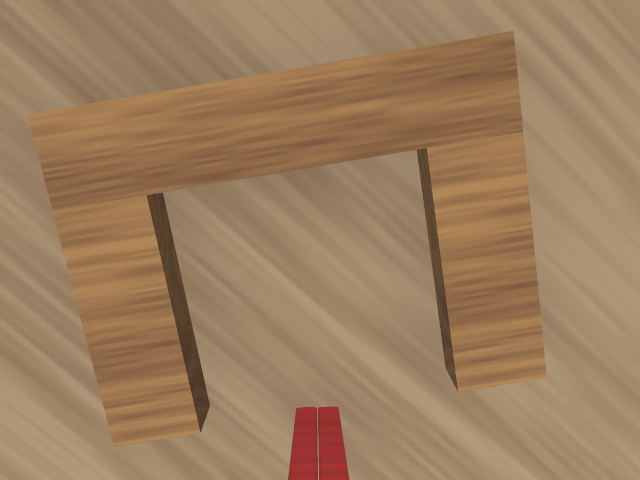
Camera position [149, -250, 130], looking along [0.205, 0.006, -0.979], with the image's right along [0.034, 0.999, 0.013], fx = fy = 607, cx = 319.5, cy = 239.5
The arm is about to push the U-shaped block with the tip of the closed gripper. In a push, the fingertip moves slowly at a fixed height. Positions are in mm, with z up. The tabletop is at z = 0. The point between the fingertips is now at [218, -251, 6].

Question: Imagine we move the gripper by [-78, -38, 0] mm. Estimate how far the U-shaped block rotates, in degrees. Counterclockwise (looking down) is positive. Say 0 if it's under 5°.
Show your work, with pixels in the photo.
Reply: The push goes from [317, 428] to [111, 75].
In the photo, it goes mostly up.
The center of mass is at [294, 212].
The push's line passes left of the center of mass.
Pushing up, left of the center of mass, turns it clockwise.
Answer: -22
